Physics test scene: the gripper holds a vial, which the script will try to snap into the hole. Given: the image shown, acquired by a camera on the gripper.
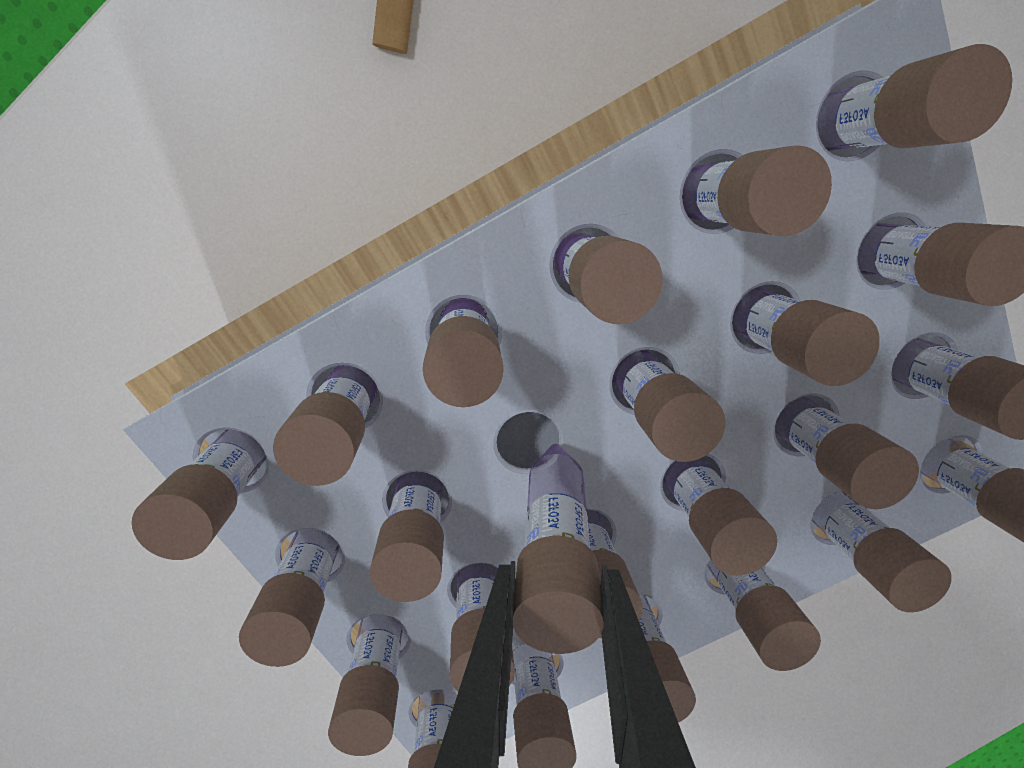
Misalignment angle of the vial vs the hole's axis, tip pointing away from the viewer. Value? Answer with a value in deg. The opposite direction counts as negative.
-5.7

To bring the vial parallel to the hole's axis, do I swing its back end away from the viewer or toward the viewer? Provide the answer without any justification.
toward

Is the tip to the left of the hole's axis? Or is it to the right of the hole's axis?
right

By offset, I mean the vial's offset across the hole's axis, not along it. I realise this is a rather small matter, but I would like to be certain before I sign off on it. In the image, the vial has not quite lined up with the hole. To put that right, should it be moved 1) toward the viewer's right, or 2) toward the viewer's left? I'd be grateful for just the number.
2

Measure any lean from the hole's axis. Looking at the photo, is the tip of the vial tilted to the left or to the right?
To the right.

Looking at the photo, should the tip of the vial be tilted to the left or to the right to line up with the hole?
To the left.

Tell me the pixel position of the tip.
[556, 448]

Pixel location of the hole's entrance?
[528, 442]

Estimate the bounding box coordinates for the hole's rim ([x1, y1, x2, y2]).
[497, 413, 560, 471]

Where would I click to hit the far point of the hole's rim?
[537, 469]

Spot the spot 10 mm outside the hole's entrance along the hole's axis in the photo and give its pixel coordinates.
[532, 459]

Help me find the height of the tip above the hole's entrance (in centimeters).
0.4 cm

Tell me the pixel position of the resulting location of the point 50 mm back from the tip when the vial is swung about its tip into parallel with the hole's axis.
[599, 572]

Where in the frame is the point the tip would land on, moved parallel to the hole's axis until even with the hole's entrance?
[553, 441]
